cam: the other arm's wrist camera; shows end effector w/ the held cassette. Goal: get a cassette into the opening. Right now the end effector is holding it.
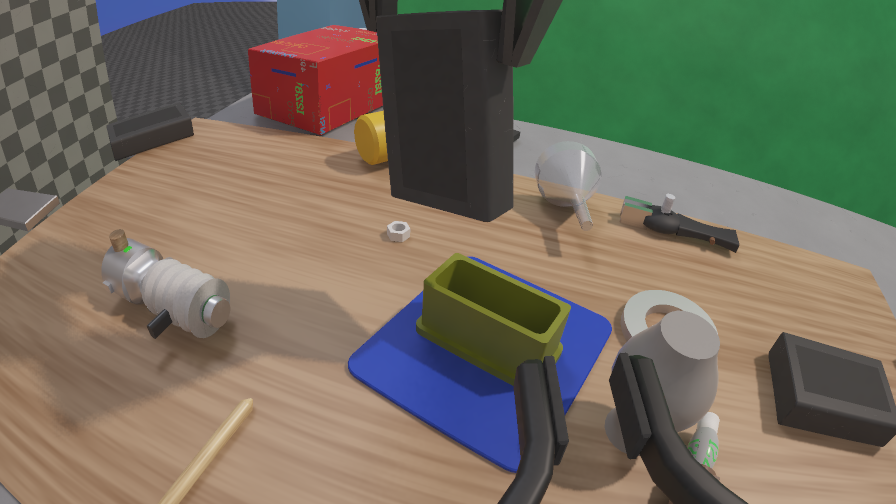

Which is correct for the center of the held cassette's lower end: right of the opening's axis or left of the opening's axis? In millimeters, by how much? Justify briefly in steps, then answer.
Leading end at (449, 201), opening at (497, 294)
Gap along the axis ≈ 27.3 mm
Pushed straight in, it lands at (444, 266)
Its miss has a component of 56.7 px left
Scale that way ≈ 2.88 px/mm
Offset = 56.7 / 2.88 = 19.7 mm
Answer: Left, 19.7 mm
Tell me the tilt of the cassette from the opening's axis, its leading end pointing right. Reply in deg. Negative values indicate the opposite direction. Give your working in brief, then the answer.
Leading end at (449, 201)
50 mm back along its center line: (441, 44)
If it were straight, that would be at (463, 49)
The difference has a component of 24.1 px left
At about 3.51 px/mm, that's 24.1 / 3.51 = 6.9 mm
Its top leans asin(6.9 / 50) = 8° that way, so its leading end points right
Answer: 8
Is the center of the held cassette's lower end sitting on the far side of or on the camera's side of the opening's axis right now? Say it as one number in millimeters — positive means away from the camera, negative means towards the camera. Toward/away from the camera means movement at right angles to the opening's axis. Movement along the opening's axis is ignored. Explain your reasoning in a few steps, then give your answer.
Leading end at (449, 201), opening at (497, 294)
Gap along the axis ≈ 27.3 mm
Pushed straight in, it lands at (444, 266)
Its miss has a component of 20.4 px away from the camera
Scale that way ≈ 1.88 px/mm
Offset = 20.4 / 1.88 = 10.9 mm
Answer: 10.9
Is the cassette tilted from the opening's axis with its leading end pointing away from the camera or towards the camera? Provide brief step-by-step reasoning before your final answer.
If it were straight, the cassette would be seen about 58° from end-on
It's seen about 68° from end-on
Its top leans 68 - 58 = 10° away from the camera, so its leading end points towards the camera
Answer: Towards
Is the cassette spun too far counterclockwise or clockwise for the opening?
Clockwise
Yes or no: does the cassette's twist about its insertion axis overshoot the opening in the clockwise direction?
Yes
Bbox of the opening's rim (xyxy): [431, 257, 563, 336]
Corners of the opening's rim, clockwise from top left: (431, 281), (458, 257), (563, 307), (542, 336)
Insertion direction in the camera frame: [-0.07, 0.79, 0.61]
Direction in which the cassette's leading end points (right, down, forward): [0.05, 0.88, 0.47]
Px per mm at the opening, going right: 2.9
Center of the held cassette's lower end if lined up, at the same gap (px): (509, 228)
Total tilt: 12 deg
